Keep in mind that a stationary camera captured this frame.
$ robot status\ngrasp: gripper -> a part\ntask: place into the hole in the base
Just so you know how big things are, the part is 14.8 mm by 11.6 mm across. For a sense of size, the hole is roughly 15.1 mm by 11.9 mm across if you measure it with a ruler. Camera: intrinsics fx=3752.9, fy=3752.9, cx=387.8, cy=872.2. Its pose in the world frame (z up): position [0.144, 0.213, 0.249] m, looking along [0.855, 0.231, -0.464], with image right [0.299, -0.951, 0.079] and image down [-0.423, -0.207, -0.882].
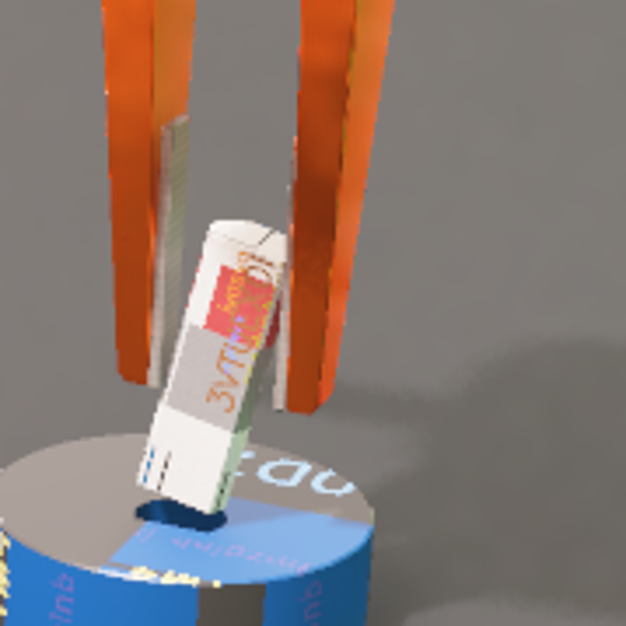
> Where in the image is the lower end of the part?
[182, 489]
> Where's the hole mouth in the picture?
[180, 516]
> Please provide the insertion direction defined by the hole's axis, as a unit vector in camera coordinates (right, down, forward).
[-0.08, 0.88, 0.46]
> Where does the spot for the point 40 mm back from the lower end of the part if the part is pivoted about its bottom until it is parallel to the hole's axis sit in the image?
[196, 249]
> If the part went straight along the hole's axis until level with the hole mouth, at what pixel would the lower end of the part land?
[181, 516]
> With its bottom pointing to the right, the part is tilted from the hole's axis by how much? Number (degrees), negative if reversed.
-12
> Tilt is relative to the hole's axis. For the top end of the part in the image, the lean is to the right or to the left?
right
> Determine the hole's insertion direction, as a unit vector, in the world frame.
[0.00, 0.00, -1.00]
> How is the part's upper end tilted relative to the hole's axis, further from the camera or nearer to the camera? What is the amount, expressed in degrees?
Nearer, 4 degrees
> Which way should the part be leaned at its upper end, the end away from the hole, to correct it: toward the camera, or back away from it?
Back away from it
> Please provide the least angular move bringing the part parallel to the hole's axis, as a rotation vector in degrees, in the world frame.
[-12, 0, 0]
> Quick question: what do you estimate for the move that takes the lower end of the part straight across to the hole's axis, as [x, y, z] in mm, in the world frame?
[-0.1, 0.1, 0.0]
